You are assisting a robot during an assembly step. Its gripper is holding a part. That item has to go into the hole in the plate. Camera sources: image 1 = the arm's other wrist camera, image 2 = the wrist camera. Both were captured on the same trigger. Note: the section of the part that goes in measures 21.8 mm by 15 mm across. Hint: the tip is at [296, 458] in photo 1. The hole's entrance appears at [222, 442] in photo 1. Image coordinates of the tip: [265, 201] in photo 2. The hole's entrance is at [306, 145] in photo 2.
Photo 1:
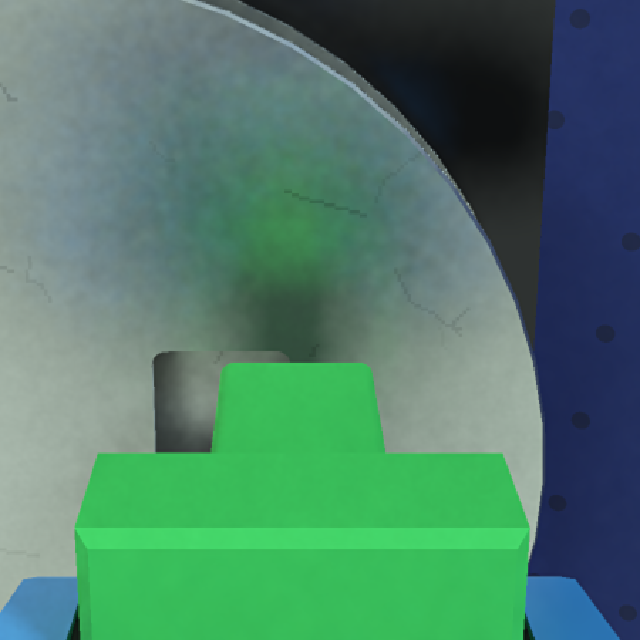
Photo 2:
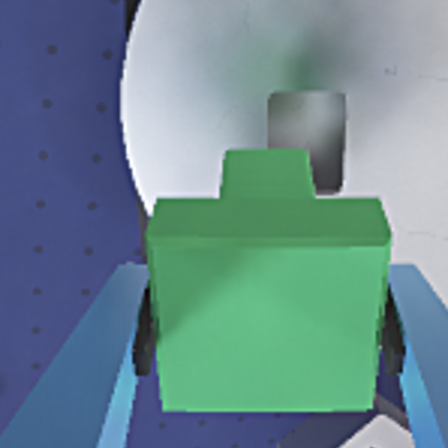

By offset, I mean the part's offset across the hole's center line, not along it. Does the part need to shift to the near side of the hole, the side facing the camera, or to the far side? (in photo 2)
near
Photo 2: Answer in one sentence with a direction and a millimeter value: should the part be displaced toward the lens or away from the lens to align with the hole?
It should be displaced 5 mm toward the lens.
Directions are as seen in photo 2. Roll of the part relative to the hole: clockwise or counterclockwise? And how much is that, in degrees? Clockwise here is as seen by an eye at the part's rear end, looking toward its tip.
0.0 degrees
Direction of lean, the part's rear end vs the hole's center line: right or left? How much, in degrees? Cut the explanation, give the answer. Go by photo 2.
0.6 degrees right
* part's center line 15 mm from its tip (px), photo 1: [297, 539]
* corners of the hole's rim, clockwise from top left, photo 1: [151, 351], [290, 351], [290, 529], [157, 530]
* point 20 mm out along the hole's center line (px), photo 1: [214, 538]
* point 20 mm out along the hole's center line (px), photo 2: [313, 190]
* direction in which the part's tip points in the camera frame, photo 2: [0.00, -0.28, 0.96]
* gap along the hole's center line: 14 mm
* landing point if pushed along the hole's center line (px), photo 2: [266, 169]
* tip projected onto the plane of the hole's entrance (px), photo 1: [293, 399]
